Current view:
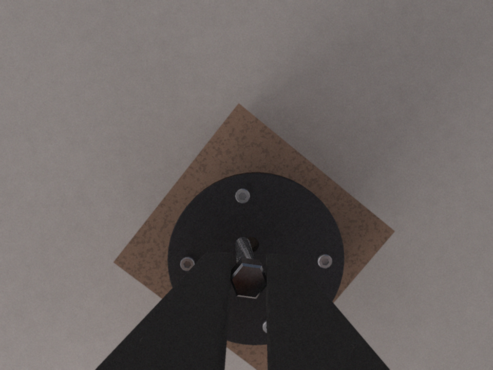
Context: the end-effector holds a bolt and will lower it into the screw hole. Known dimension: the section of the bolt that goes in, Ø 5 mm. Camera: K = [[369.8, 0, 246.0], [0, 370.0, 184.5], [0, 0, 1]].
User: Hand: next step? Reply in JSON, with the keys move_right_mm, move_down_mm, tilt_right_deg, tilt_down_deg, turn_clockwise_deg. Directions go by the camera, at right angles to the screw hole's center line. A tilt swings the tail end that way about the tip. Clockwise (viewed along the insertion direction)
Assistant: {"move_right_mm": 3.2, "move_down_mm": 5.8, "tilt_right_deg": -2, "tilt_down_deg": 1, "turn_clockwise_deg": 0}
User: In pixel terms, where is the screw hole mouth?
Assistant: (251, 244)
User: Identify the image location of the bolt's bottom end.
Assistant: (242, 244)
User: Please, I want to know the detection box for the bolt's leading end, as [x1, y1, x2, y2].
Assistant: [235, 237, 250, 251]
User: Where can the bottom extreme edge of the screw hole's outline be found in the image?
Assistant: (251, 252)
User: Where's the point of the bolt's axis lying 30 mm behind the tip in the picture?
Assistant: (248, 275)
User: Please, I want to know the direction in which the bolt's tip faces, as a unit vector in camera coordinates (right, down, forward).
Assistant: [-0.05, -0.08, 1.00]
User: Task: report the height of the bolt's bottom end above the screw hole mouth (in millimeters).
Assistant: 21 mm
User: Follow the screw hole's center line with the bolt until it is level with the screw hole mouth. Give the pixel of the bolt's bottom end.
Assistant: (242, 229)
